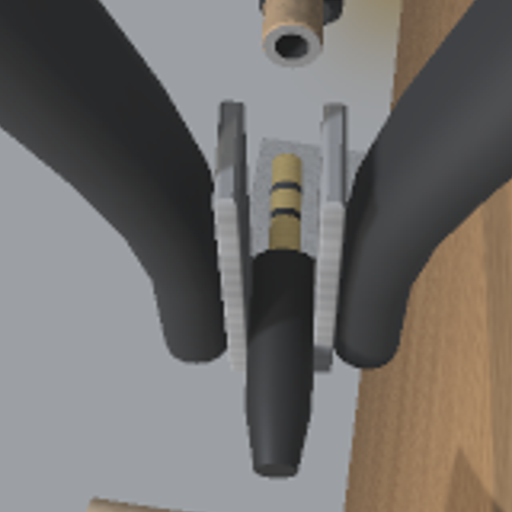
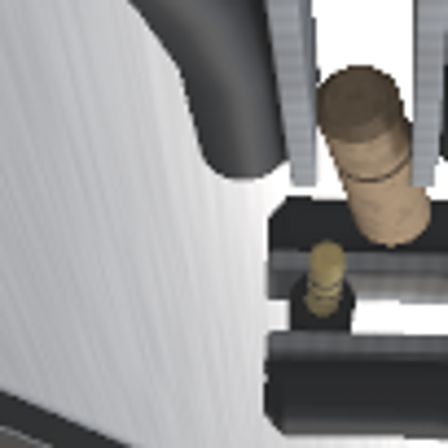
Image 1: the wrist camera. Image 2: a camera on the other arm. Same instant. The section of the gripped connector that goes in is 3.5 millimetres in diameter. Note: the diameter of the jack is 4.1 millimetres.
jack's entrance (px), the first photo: (291, 46)
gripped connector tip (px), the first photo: (287, 158)
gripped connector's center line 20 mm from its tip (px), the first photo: (282, 312)
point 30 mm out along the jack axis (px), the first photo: (281, 236)
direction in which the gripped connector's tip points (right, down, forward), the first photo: [0.04, -0.97, 0.23]
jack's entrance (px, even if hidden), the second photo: (393, 210)
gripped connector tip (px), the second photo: (328, 256)
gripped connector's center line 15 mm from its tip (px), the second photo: (321, 304)
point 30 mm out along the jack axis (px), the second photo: (426, 313)
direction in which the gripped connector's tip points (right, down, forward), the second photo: [0.08, -0.20, -0.98]
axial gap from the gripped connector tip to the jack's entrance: 11.1 mm
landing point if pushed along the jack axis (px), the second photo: (309, 214)
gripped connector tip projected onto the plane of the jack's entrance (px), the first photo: (291, 94)
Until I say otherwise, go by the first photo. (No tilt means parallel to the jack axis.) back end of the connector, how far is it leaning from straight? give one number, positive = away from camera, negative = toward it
+11.5°
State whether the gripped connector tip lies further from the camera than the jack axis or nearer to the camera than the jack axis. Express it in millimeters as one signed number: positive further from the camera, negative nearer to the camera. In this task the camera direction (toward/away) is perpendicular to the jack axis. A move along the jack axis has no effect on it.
7.8
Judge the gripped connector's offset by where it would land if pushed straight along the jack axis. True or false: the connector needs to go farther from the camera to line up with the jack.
False
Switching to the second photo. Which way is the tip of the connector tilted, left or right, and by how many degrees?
Right, 10.7 degrees
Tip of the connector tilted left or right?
Right
